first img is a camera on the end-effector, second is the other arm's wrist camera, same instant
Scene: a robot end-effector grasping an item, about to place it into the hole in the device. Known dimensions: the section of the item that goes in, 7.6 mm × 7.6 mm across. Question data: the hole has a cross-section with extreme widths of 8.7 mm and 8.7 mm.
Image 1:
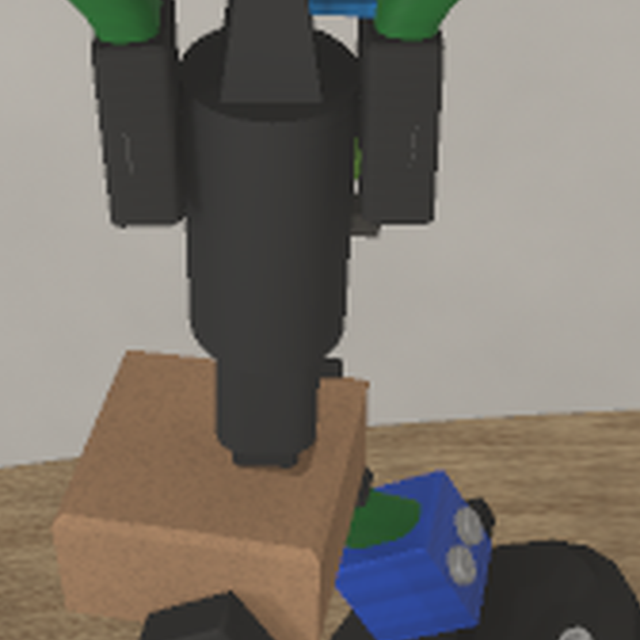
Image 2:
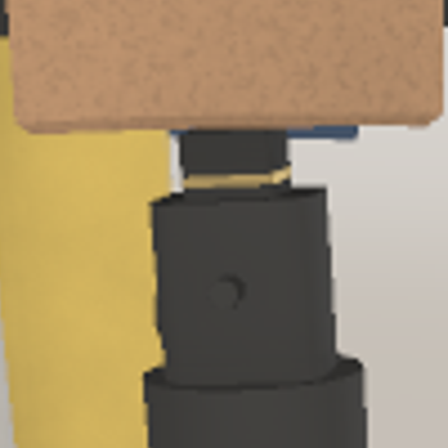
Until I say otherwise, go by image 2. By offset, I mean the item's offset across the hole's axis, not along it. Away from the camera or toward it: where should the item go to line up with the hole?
Toward it
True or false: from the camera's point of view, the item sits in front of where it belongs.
False
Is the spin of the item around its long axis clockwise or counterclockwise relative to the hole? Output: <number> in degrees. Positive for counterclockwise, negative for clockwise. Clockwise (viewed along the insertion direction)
12.7
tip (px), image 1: (265, 444)
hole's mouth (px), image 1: (277, 446)
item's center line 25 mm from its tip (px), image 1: (267, 281)
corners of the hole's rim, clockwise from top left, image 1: (248, 417), (321, 427), (306, 477), (232, 466)
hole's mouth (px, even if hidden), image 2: (221, 118)
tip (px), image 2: (232, 127)
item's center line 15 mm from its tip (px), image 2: (247, 309)
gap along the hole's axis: 1 mm
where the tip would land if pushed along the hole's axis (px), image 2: (232, 117)
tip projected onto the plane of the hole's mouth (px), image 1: (265, 450)
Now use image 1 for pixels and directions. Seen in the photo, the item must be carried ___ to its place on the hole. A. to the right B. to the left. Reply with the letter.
A
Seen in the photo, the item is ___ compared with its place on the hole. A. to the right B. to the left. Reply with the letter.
B
